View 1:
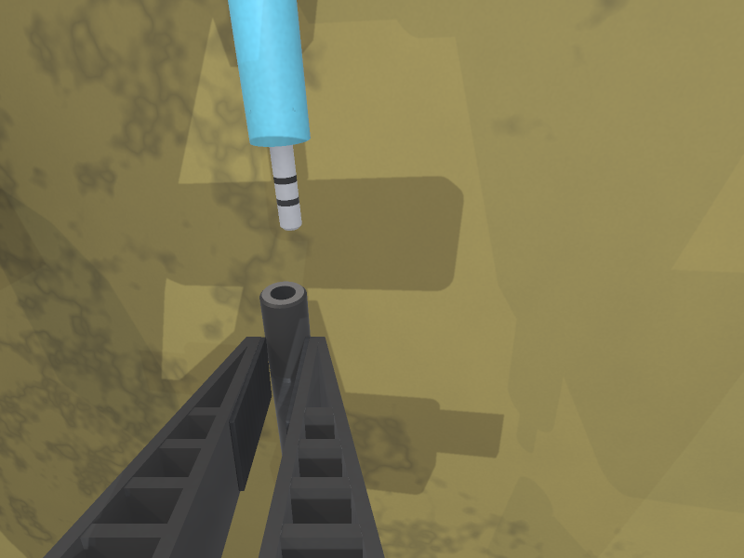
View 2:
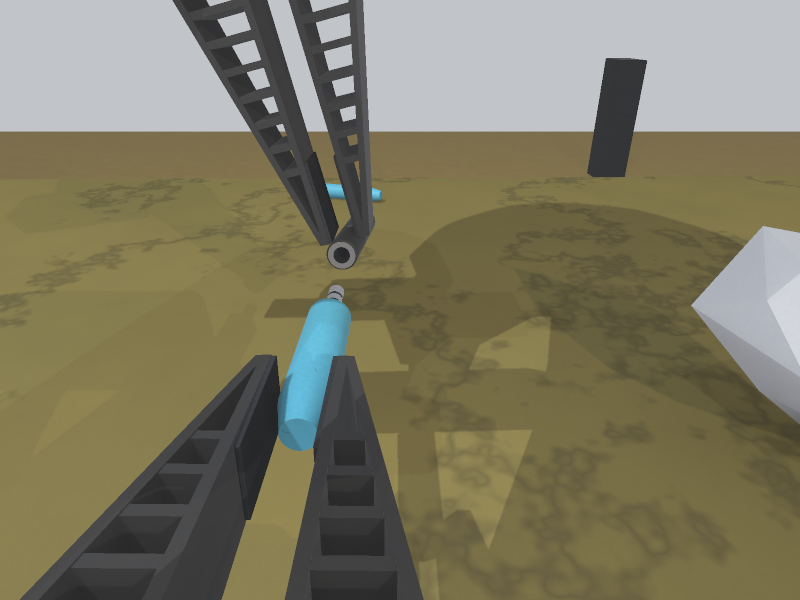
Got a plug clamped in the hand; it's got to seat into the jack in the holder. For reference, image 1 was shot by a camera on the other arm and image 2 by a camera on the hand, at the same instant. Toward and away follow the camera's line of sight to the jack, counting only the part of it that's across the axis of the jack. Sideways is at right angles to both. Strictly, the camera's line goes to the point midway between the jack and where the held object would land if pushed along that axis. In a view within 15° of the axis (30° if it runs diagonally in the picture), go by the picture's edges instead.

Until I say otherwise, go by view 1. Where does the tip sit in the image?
[291, 227]
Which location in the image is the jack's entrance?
[283, 292]
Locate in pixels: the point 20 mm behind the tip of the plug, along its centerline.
[275, 98]
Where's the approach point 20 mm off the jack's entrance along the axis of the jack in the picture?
[269, 174]
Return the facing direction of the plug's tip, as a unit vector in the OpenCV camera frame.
[0.05, 0.89, 0.45]
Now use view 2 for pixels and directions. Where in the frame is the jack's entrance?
[341, 255]
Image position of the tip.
[336, 290]
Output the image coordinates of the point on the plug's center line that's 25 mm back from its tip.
[322, 343]
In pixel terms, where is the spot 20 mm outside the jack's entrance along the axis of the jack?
[325, 280]
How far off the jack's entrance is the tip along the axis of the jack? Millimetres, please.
8.7 mm
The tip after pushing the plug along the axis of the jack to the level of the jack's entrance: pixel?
[343, 279]
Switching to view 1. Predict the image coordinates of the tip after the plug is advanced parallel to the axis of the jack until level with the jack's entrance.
[295, 273]
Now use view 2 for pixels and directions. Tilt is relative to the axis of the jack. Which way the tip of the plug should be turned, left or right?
It should be turned to the right.
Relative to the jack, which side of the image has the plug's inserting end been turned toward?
Left
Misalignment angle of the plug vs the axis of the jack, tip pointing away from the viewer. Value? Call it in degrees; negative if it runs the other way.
-2
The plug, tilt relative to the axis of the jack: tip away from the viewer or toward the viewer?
toward
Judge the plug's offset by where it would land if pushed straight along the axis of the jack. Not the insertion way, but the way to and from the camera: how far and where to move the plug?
5.2 mm closer to the camera
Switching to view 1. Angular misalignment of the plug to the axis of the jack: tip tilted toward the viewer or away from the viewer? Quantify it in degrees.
6° toward
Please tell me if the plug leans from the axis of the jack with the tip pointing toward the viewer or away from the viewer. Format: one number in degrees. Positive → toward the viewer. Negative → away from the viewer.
6
